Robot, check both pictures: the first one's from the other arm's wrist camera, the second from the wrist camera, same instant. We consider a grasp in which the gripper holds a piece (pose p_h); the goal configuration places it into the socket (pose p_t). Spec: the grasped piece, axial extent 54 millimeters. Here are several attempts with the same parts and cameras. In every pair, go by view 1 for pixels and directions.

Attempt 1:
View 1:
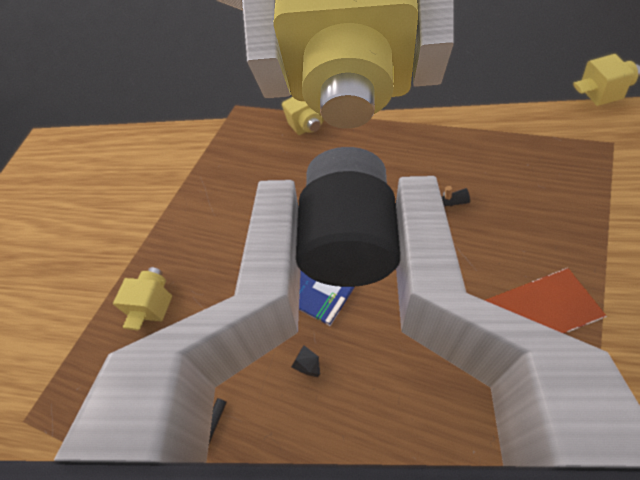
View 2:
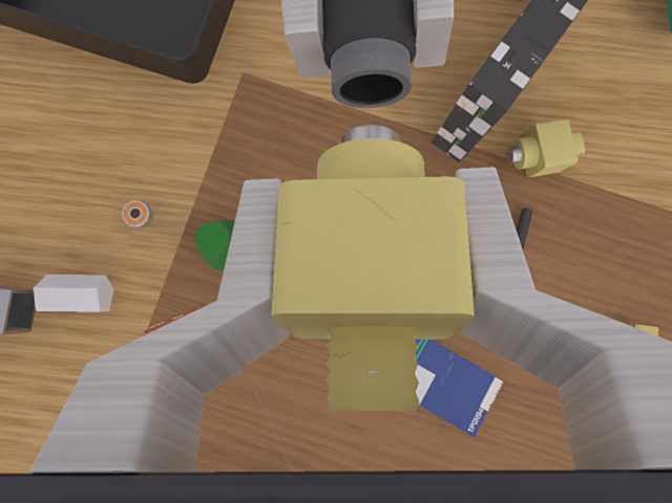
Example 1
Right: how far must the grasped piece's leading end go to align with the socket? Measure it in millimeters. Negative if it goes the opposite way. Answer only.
-0.6
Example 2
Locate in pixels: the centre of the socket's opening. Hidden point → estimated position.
(346, 175)
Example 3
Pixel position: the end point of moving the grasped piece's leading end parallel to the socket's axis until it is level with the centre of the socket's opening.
(348, 157)
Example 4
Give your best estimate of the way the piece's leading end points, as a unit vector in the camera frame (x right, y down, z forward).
[-0.03, 0.93, -0.38]

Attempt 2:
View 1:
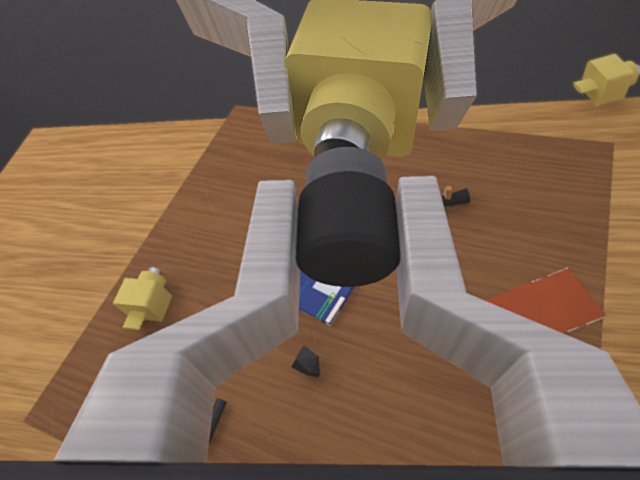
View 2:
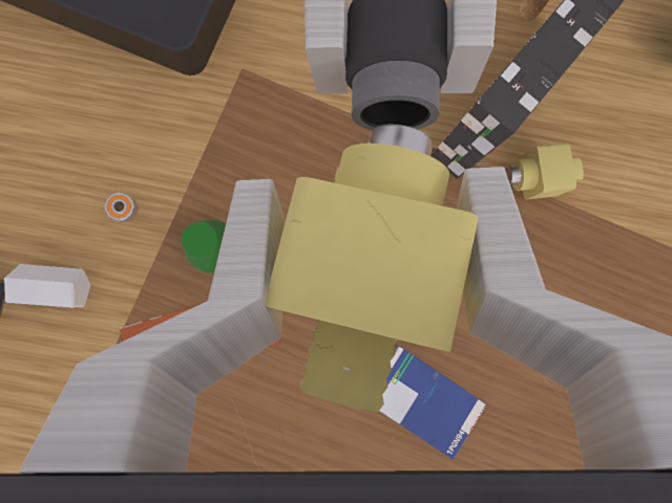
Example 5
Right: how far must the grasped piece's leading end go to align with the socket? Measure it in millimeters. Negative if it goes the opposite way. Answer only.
1.5
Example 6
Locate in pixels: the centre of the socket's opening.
(346, 175)
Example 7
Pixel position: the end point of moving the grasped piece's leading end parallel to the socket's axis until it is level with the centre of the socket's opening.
(339, 173)
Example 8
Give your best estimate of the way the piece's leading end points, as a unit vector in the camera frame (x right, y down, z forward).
[-0.22, 0.83, -0.51]
